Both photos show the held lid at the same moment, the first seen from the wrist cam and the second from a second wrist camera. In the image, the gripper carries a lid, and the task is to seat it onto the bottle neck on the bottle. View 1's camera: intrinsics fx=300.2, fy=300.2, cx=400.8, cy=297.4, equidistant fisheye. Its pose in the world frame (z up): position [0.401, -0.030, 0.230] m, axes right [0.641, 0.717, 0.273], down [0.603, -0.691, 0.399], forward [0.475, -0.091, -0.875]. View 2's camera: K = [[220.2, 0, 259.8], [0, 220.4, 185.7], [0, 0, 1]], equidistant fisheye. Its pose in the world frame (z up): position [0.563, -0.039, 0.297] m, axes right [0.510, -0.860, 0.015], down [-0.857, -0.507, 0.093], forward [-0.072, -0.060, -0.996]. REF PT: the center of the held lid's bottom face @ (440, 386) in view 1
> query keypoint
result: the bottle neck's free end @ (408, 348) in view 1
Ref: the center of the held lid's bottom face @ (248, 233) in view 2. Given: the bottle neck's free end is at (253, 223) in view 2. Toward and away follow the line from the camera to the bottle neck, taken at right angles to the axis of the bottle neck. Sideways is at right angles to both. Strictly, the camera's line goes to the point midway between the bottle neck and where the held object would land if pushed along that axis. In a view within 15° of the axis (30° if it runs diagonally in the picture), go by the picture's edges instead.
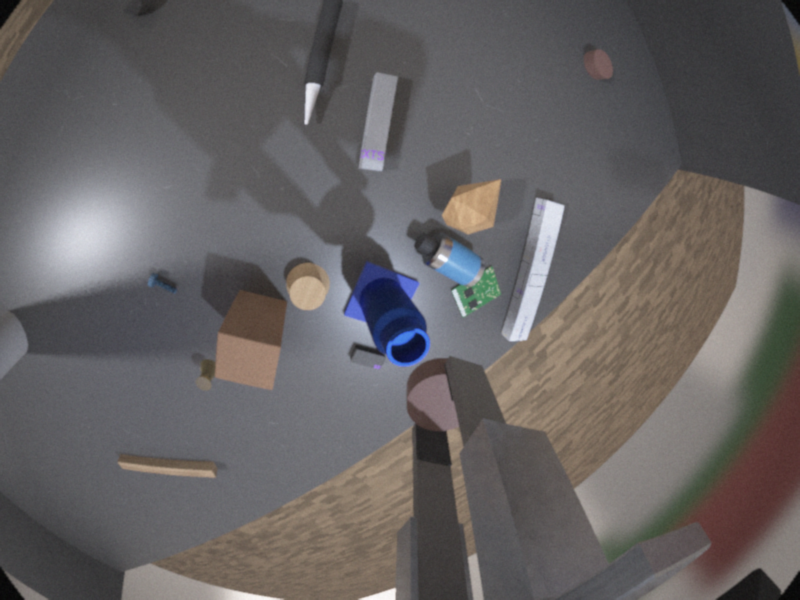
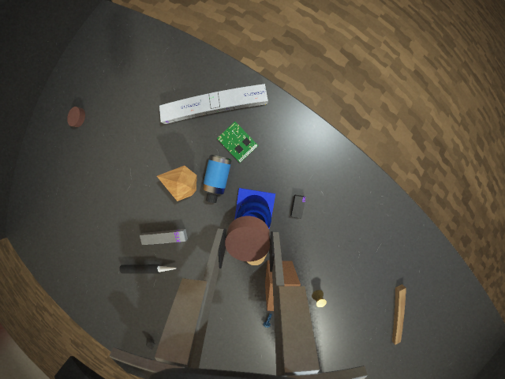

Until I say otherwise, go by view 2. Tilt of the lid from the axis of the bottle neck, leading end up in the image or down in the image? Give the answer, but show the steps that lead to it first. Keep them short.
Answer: Leading end at (248, 233)
10 mm back along its center line: (247, 241)
If it were straight, that would be at (248, 237)
The difference has a component of 3.7 px down in the image
At about 1.2 px/mm, that's 3.7 / 1.2 = 3.1 mm
Its tail end leans asin(3.1 / 10) = 18° that way, so its leading end points up in the image
Final answer: up
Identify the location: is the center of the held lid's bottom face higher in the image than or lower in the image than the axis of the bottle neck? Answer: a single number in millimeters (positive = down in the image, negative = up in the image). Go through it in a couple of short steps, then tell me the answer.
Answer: Leading end at (248, 233), bottle neck at (253, 223)
Gap along the axis ≈ 42.3 mm
Pushed straight on, it lands at (250, 220)
Its miss has a component of 2.7 px up in the image
Scale that way ≈ 0.95 px/mm
Offset = 2.7 / 0.95 = 2.8 mm
Final answer: -2.8
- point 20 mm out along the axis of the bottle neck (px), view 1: (419, 366)
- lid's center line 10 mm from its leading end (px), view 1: (441, 398)
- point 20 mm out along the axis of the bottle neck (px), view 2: (253, 229)
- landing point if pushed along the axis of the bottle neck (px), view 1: (414, 343)
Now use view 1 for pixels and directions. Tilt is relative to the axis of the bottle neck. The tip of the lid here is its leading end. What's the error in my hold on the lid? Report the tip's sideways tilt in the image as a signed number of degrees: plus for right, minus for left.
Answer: 12°
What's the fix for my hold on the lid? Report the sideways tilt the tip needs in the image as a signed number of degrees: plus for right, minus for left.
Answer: -12°
